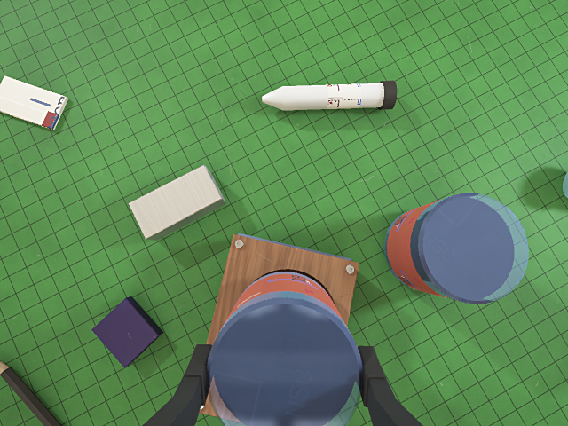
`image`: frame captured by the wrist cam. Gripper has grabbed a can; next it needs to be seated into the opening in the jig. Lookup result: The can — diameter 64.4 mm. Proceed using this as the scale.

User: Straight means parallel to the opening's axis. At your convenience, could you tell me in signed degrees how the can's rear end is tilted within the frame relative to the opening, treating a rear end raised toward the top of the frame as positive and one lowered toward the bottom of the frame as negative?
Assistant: -6.2°

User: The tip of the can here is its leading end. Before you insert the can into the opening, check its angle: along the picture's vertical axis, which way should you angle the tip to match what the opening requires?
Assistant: Down

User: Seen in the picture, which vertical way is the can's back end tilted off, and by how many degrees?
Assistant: Down, 6.2°

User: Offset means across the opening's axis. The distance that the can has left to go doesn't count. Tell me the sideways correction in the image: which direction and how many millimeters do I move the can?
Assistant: Right, 1.2 mm

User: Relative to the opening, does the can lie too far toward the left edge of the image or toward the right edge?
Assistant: It lies too far toward the left edge.

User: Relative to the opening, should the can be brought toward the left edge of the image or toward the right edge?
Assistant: It should be brought toward the right edge.
